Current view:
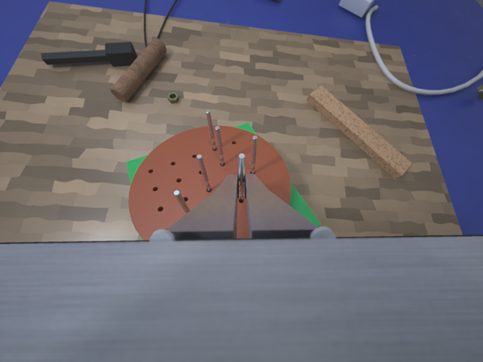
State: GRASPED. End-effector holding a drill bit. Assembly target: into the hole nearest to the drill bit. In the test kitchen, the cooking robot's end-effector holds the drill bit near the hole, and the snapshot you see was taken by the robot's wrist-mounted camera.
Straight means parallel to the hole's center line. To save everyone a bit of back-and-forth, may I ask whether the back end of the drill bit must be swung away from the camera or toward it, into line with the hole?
Away
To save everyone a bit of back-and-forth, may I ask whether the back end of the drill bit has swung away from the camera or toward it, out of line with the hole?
Toward
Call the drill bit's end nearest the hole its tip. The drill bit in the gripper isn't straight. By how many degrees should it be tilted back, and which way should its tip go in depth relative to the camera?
5°, tip toward the camera
